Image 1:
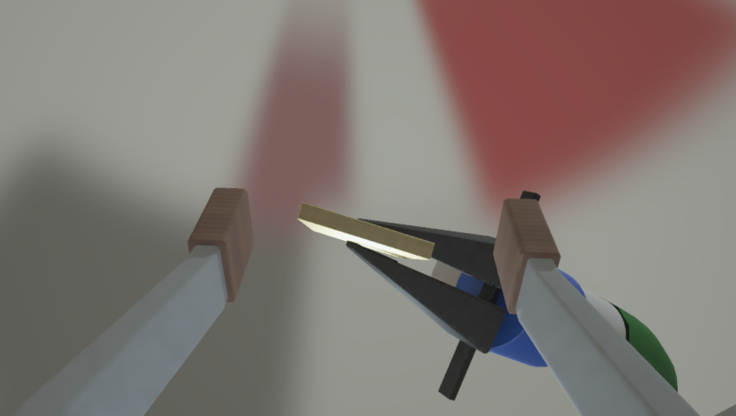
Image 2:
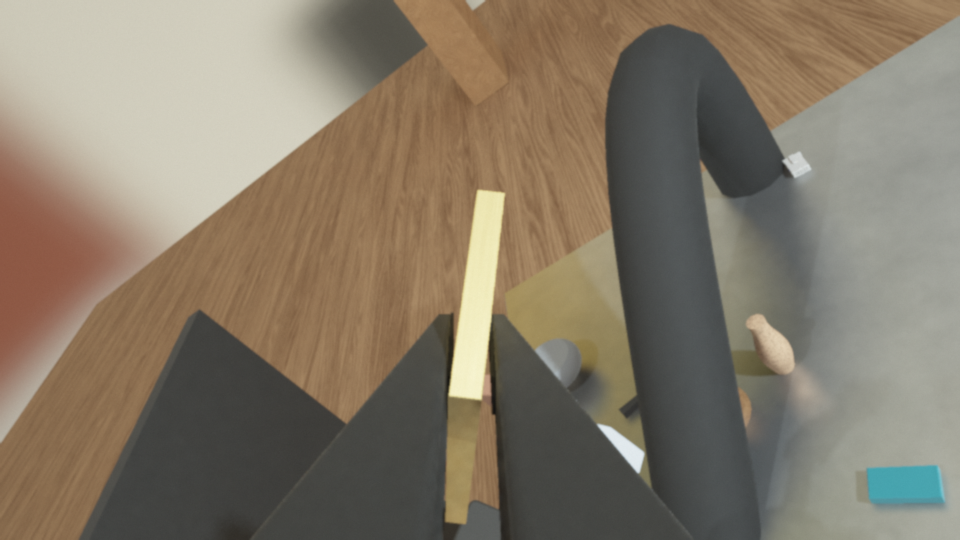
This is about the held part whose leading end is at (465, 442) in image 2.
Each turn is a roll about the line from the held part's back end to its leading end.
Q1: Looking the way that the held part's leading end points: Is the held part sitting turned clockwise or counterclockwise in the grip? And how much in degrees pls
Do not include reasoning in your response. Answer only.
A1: clockwise, 7 degrees

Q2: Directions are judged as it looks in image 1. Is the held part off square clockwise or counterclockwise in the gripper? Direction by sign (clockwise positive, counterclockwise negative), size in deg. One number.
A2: -7

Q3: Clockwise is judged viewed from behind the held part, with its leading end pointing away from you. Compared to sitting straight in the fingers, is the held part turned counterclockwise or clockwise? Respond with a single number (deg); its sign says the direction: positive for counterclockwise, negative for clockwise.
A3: -7

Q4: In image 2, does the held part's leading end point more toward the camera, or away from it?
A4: away

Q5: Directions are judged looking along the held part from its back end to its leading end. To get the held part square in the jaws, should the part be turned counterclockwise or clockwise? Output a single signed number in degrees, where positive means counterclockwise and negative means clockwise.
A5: 7
